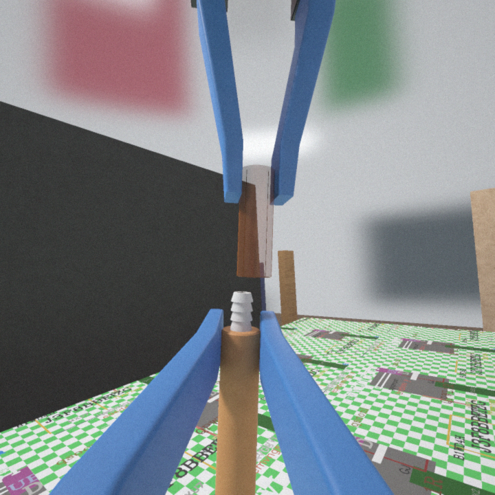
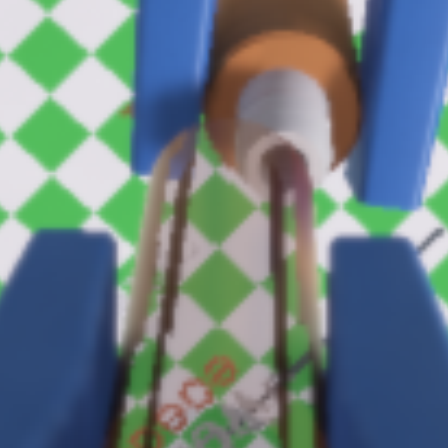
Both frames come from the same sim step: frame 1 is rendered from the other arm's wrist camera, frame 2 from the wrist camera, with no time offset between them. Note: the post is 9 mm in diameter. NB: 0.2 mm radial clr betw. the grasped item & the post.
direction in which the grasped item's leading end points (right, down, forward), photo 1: [-0.03, 1.00, -0.05]
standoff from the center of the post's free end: 6.7 mm
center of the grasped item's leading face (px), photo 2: [230, 197]
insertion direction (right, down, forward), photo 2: [0.02, -0.19, 0.98]
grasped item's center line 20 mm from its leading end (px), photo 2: [224, 299]
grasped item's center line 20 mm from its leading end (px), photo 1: [255, 228]
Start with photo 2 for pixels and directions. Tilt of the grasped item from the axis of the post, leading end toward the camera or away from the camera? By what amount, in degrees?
0.0°
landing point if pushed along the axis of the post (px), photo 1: [253, 292]
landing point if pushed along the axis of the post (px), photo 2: [231, 168]
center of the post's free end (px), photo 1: [242, 292]
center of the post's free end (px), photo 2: [283, 168]
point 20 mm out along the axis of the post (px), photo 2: [285, 261]
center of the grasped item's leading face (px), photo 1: [254, 276]
